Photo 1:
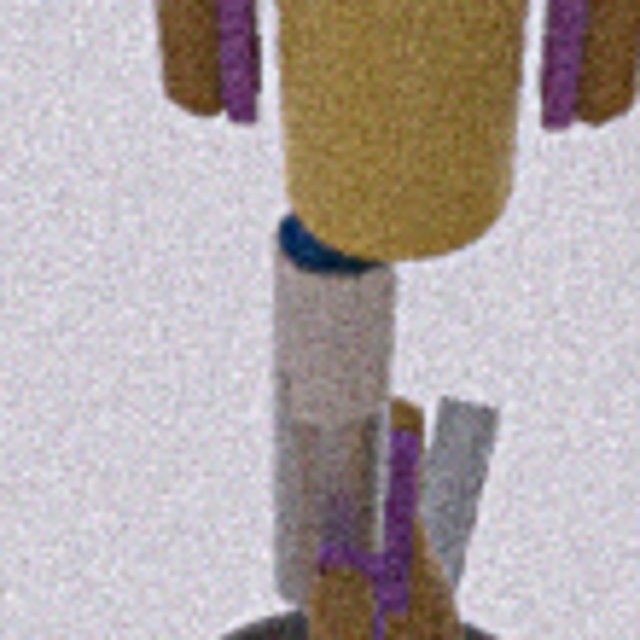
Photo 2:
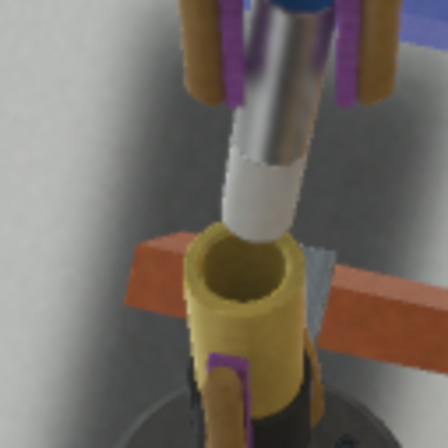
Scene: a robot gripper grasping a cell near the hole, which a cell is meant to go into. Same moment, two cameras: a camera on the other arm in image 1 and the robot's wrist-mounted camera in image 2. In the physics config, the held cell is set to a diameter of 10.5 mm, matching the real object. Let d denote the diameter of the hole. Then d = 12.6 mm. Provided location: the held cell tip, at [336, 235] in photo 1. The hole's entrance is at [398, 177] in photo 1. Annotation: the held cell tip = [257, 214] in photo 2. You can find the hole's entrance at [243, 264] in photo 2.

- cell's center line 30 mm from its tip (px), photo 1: [329, 481]
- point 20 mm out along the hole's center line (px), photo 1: [395, 334]
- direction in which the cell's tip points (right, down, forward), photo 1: [0.01, -0.71, -0.70]
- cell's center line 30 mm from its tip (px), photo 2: [283, 68]
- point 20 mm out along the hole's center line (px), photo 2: [238, 176]
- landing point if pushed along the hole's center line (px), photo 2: [257, 239]
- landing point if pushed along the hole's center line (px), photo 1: [335, 185]
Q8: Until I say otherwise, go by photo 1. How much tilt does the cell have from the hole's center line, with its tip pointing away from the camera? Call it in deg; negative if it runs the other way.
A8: 8
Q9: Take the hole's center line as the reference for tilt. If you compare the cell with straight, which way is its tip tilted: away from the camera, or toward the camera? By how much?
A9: Away from the camera, 8 degrees
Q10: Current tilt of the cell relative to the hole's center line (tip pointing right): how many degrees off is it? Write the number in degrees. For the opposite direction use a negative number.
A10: 2
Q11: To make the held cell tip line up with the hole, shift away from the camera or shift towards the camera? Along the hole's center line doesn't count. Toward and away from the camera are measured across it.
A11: away
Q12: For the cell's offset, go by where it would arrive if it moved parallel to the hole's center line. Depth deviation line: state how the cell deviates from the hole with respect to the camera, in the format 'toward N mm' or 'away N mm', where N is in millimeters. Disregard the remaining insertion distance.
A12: toward 1 mm
